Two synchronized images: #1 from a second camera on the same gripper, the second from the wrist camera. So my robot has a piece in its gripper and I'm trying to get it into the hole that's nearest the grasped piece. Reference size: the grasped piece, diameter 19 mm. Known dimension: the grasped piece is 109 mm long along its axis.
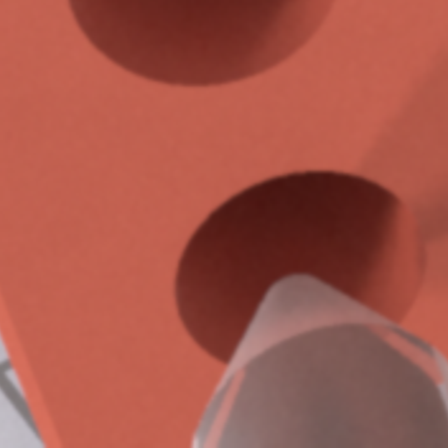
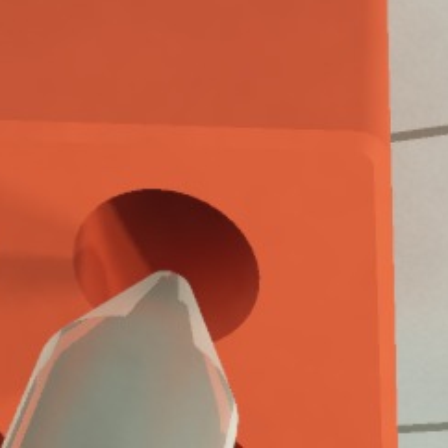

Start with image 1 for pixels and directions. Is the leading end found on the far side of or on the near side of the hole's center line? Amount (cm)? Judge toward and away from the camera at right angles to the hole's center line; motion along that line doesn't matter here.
0.02 cm to the near side
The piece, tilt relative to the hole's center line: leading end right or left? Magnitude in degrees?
3.3° left
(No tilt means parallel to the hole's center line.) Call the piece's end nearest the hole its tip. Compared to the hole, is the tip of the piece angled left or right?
Left.
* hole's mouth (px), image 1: [303, 275]
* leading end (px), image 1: [295, 301]
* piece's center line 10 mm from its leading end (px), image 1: [315, 378]
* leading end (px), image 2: [168, 290]
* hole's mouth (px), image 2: [164, 270]
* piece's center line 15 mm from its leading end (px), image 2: [138, 385]
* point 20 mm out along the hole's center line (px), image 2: [135, 391]
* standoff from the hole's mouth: 0.32 cm
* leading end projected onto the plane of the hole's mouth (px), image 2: [172, 272]
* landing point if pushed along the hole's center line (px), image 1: [291, 276]
